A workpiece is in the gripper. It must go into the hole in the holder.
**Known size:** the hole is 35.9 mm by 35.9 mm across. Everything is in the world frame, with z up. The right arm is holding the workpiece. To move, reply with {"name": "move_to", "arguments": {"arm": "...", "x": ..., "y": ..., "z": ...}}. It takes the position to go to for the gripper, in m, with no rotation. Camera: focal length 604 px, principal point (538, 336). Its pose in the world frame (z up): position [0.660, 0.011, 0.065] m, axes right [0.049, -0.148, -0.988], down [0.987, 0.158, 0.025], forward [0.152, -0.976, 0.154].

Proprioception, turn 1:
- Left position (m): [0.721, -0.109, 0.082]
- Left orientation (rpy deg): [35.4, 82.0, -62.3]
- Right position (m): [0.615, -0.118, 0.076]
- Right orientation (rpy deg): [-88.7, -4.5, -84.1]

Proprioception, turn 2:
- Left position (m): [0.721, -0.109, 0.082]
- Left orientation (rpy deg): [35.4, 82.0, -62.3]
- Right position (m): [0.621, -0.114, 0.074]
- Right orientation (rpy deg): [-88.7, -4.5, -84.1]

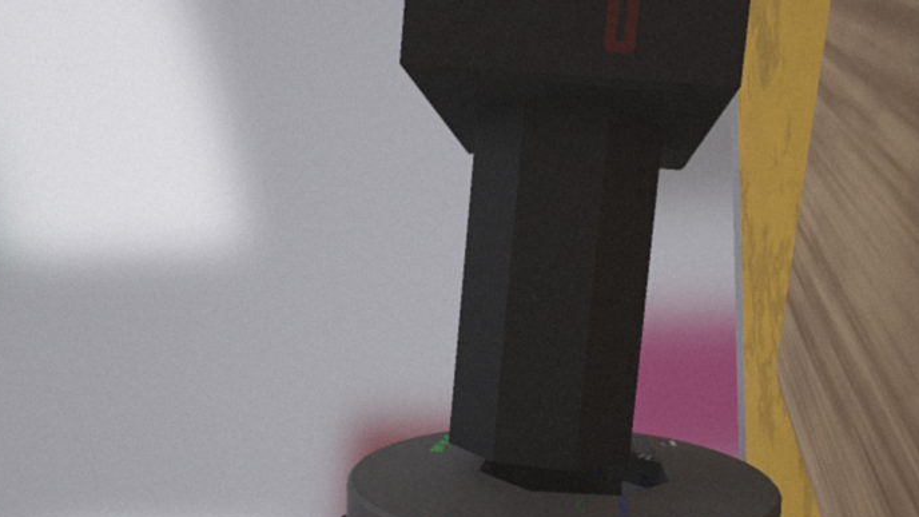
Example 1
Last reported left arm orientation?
[35.4, 82.0, -62.3]
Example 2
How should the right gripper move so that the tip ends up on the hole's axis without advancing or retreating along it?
{"name": "move_to", "arguments": {"arm": "right", "x": 0.622, "y": -0.115, "z": 0.067}}
